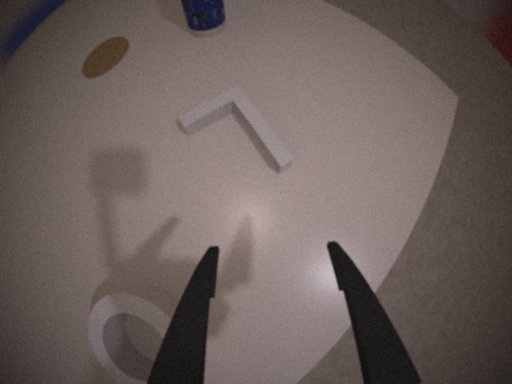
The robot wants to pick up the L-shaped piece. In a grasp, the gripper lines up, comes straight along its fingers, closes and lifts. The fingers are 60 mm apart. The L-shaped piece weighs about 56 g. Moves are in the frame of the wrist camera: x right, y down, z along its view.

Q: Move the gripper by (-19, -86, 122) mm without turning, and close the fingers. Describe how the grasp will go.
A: A finger hits the L-shaped piece on the way in.

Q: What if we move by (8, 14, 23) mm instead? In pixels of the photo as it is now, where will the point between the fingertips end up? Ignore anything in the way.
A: (282, 258)

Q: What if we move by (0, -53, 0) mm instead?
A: (274, 149)

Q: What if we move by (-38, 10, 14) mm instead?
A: (209, 256)

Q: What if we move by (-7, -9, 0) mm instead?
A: (260, 229)

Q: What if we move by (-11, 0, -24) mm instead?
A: (254, 259)

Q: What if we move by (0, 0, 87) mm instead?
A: (266, 224)

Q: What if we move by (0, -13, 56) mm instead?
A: (268, 213)
